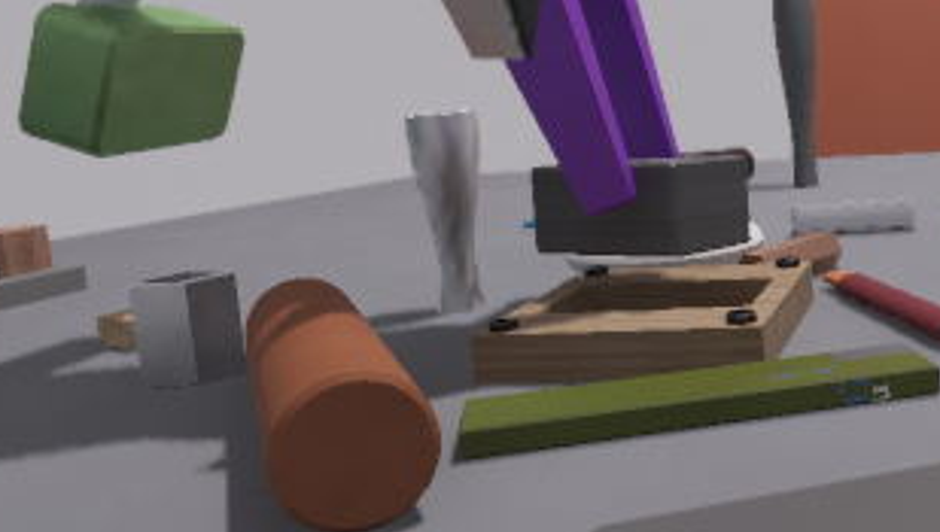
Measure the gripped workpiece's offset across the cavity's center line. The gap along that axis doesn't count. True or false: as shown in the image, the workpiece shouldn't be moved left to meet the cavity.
True
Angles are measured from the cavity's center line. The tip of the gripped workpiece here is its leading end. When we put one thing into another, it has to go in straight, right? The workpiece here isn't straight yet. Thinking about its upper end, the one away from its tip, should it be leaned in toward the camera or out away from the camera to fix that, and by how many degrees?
In toward the camera, 3 degrees.
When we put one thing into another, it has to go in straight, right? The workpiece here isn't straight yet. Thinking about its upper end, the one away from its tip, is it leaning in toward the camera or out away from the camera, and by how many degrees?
Out away from the camera, 3 degrees.
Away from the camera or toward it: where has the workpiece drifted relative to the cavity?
Away from it
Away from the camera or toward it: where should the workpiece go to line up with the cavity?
Toward it
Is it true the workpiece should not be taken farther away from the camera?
Yes
